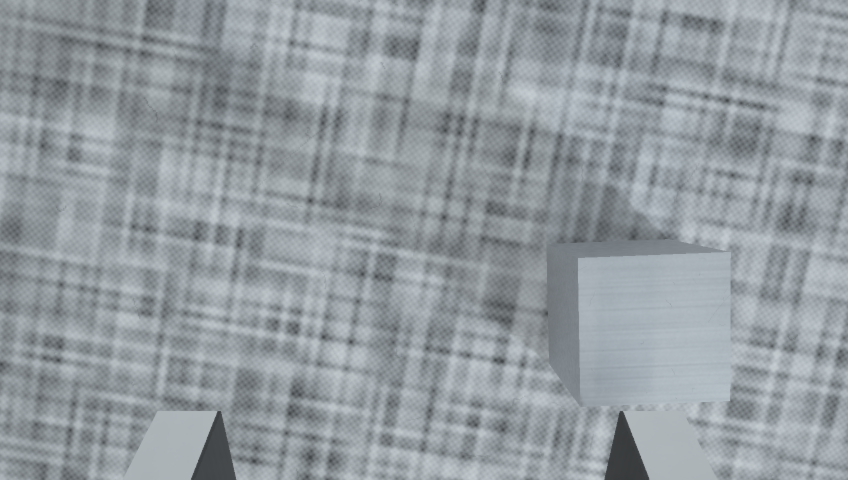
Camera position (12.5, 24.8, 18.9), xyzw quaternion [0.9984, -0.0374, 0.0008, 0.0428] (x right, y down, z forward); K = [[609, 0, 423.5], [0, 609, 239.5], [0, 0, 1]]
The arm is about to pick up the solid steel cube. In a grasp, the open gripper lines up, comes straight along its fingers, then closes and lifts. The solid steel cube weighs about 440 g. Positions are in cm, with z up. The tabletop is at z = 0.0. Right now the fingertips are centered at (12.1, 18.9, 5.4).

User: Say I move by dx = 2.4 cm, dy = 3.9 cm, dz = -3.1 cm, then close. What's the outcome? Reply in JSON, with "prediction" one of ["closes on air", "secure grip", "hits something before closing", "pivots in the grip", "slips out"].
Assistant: {"prediction": "hits something before closing"}
